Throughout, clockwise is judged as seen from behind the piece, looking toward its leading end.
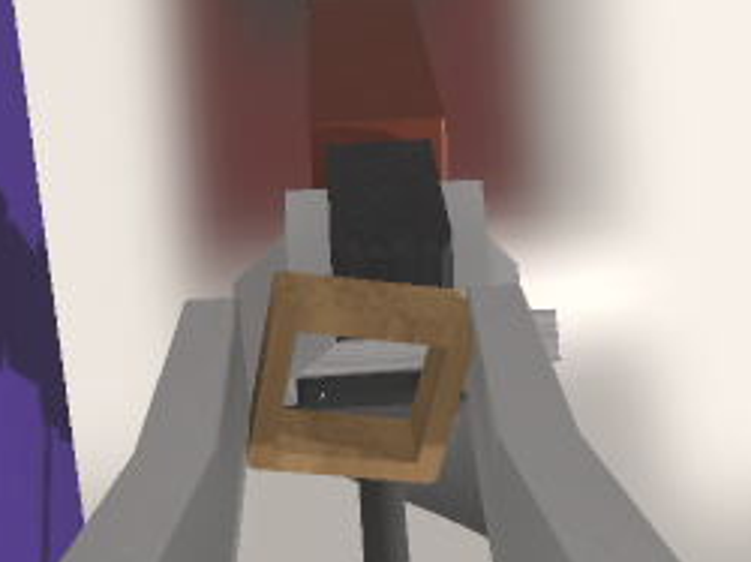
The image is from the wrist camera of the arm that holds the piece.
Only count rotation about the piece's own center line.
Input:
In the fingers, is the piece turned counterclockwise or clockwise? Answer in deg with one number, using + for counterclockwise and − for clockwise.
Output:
-13

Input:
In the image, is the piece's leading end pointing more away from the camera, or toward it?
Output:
Away

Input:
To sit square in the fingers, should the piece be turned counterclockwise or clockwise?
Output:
Counterclockwise
